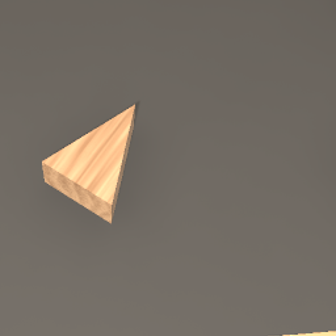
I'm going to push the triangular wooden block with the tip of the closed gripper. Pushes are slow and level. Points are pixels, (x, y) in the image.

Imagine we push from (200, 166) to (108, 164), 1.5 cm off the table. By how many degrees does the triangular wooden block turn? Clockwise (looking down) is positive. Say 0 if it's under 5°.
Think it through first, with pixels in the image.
In the image, it goes mostly left.
The center of mass is at (96, 166).
The push's line passes through the center of mass.
Pushing left, through the center of mass, slides it with almost no turn.
Answer: 0
